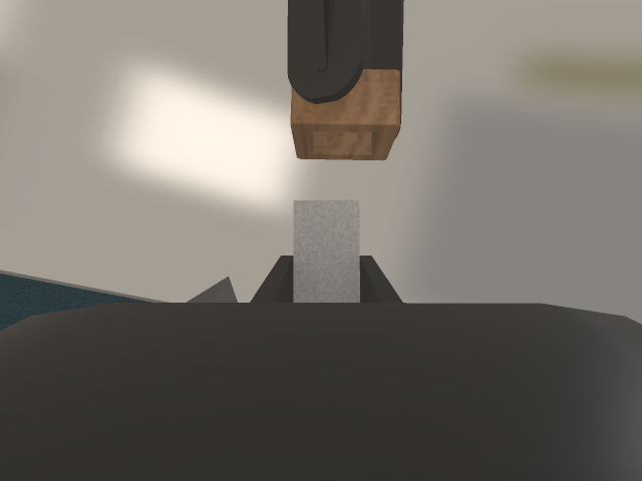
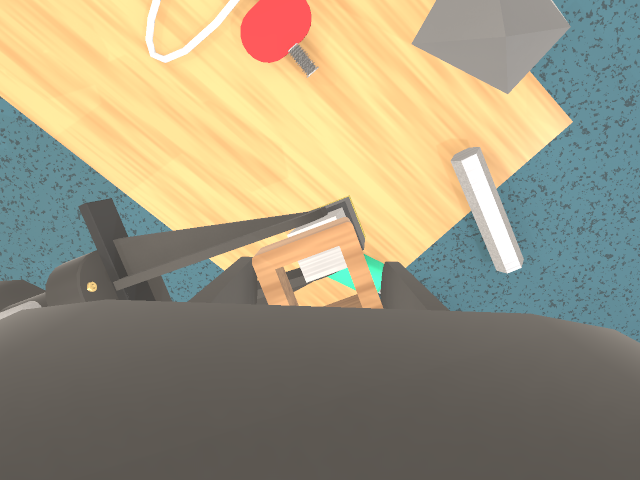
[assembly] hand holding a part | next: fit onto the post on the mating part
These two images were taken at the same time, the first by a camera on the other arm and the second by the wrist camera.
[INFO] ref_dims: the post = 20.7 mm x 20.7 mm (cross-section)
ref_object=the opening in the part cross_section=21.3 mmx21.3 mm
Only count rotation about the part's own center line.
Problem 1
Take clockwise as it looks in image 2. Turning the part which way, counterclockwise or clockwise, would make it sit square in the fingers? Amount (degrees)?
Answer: Clockwise, 22°
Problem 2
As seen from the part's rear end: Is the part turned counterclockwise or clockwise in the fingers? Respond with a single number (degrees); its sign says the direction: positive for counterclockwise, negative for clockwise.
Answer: 22
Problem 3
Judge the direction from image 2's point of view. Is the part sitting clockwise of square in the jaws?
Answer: No
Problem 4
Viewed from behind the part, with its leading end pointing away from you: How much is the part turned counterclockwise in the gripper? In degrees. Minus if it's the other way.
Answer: 22
